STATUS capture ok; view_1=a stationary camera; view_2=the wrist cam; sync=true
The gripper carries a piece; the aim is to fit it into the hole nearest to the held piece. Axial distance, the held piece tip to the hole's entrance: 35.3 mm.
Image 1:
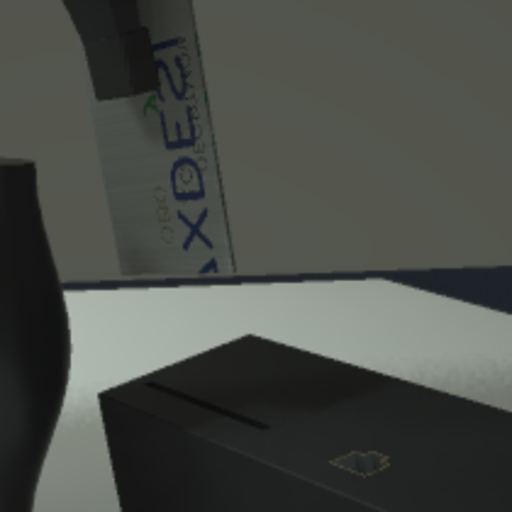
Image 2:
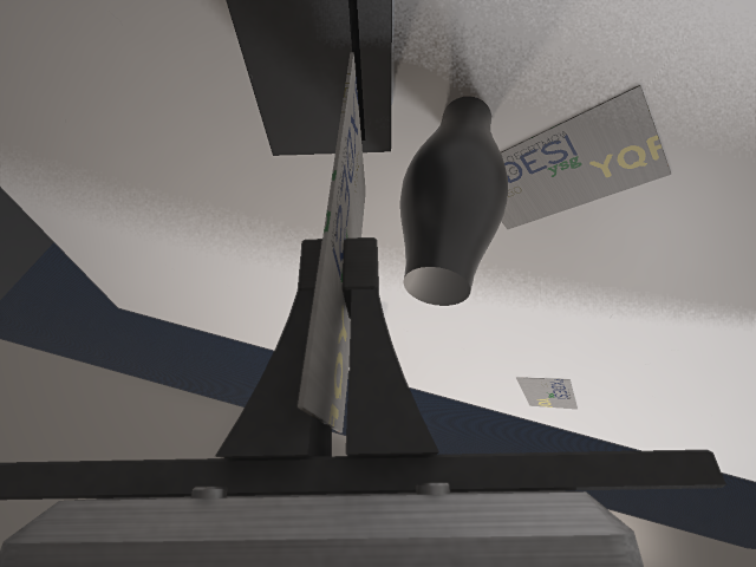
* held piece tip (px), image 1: (175,274)
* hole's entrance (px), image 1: (203,404)
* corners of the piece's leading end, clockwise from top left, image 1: (124,275), (126,274), (233,272), (230,273)
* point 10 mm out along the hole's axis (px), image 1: (197,368)
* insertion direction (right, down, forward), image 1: [0.19, 0.87, 0.45]
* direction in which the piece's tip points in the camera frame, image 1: [0.19, 0.94, 0.29]
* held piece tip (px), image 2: (359,135)
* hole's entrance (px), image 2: (357,74)
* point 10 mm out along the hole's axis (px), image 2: (357,88)
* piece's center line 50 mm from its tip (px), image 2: (343,277)
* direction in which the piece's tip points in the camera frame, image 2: [0.07, -0.90, 0.43]
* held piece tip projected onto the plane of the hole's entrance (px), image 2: (360,77)
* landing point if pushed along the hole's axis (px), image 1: (197,404)
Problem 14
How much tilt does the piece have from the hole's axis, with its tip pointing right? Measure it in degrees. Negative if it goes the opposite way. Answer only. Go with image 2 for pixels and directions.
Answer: 4
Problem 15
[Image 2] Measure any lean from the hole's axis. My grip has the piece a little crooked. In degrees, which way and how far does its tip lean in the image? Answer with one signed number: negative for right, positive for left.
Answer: -4°
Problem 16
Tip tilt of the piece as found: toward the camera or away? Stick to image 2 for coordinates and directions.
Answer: As found, the tip is tilted 9° toward the camera.
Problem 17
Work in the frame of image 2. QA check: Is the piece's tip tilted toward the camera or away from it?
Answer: The tip is tilted 9° toward the camera.
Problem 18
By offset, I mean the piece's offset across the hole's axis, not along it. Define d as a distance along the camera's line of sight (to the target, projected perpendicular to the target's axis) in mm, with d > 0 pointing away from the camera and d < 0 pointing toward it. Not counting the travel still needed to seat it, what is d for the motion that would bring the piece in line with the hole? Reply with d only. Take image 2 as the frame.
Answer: -1.2
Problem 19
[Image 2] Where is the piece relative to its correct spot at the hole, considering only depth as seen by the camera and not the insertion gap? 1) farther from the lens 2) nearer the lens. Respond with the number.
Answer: 1
